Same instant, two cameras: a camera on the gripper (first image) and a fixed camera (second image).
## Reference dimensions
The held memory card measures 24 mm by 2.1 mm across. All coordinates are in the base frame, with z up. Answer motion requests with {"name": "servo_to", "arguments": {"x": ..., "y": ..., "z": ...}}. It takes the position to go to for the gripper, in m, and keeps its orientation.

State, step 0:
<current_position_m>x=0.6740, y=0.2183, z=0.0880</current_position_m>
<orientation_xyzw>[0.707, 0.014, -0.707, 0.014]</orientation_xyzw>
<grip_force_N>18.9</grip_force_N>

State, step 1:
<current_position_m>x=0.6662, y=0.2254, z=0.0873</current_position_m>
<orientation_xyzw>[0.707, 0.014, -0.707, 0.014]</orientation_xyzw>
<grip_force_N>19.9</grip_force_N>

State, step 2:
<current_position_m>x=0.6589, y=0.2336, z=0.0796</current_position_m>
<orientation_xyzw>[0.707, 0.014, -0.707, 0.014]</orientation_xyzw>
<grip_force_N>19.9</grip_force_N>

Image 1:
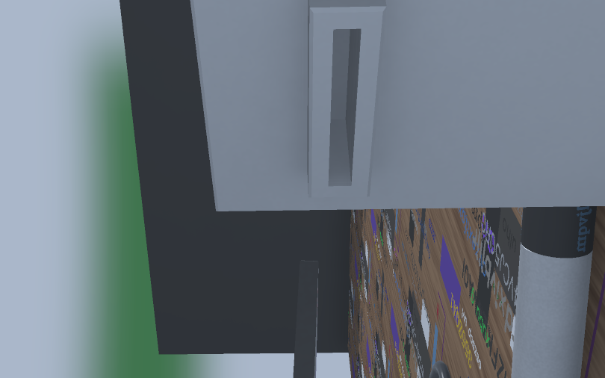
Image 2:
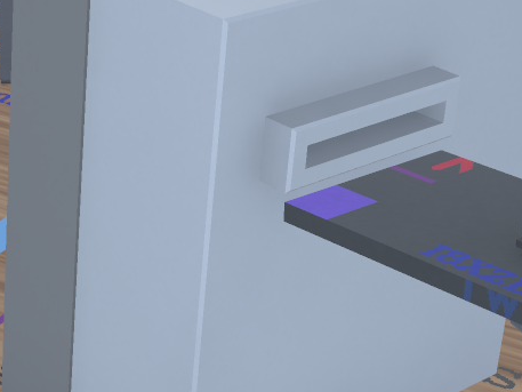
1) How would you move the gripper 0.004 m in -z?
{"name": "servo_to", "arguments": {"x": 0.6589, "y": 0.2336, "z": 0.0756}}
